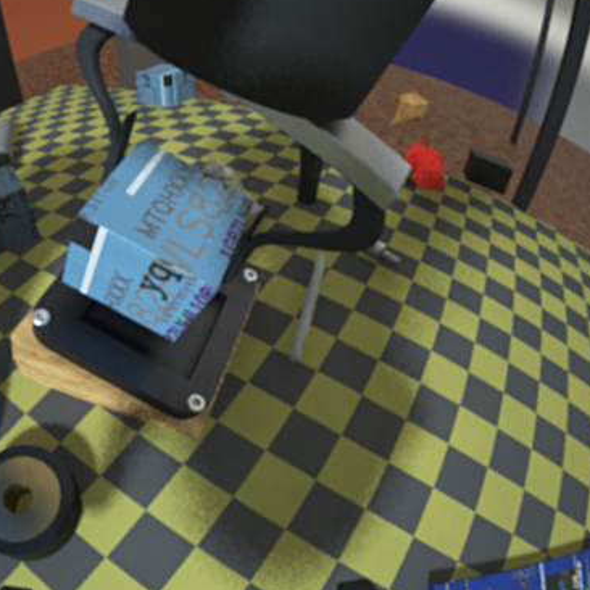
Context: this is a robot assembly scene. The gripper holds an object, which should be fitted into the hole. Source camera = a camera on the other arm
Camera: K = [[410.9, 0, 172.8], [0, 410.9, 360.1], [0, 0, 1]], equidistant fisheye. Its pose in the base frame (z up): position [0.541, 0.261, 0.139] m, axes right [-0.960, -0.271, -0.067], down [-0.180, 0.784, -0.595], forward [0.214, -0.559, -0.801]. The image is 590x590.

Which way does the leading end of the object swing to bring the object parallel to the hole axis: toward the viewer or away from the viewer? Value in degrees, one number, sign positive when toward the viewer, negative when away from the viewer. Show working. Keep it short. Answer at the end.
If it were straight, the object would be seen about 42° from end-on
It's seen about 38° from end-on
Its back end leans 42 - 38 = 4° toward the viewer, so its leading end points away from the viewer
Final answer: 4

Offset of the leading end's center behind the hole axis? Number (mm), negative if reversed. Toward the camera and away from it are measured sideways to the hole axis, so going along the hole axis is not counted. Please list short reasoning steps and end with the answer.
Leading end at (143, 267), hole at (159, 306)
Gap along the axis ≈ 13.5 mm
Pushed straight in, it lands at (134, 288)
Its miss has a component of 6.9 px away from the viewer
Scale that way ≈ 1.96 px/mm
Offset = 6.9 / 1.96 = 3.5 mm
Final answer: 3.5

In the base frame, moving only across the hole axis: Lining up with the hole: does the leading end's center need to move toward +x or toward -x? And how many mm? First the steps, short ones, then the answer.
Move to the right ≈ 12.0 mm, along [-0.92, 0.00, -0.40]
Move away from the viewer ≈ -3.5 mm, along [-0.02, -1.00, 0.04]
x: 12.0 × -0.92 + -3.5 × -0.02 = -11.0 mm
Final answer: -x, 11.0 mm

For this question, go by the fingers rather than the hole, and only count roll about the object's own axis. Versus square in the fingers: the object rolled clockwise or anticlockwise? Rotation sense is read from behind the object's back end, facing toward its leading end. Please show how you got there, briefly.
Across its leading end, its midline runs from (91, 239) to (194, 295)
Square in the fingers, that would run from (102, 229) to (186, 307)
So it's rolled about 17° anticlockwise
Final answer: anticlockwise

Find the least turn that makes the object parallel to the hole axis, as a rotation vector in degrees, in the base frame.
[4, 3, 2]

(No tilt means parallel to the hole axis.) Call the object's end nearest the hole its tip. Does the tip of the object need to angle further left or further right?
Further right

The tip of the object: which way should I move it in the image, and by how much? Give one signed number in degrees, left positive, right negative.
-3°

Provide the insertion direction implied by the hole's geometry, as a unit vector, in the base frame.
[0.39, -0.05, -0.92]

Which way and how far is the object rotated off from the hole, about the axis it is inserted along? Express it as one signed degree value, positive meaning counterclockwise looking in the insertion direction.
+3°

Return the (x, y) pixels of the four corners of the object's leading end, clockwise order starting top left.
(117, 204), (212, 256), (173, 341), (62, 281)

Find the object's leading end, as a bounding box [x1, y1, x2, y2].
[62, 204, 212, 341]

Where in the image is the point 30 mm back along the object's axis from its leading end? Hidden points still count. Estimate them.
(169, 217)

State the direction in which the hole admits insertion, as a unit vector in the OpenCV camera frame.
[-0.30, 0.44, 0.85]

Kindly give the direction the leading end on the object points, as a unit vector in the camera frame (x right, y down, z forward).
[-0.34, 0.35, 0.87]

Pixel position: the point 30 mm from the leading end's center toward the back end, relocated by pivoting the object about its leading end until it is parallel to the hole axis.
(166, 210)
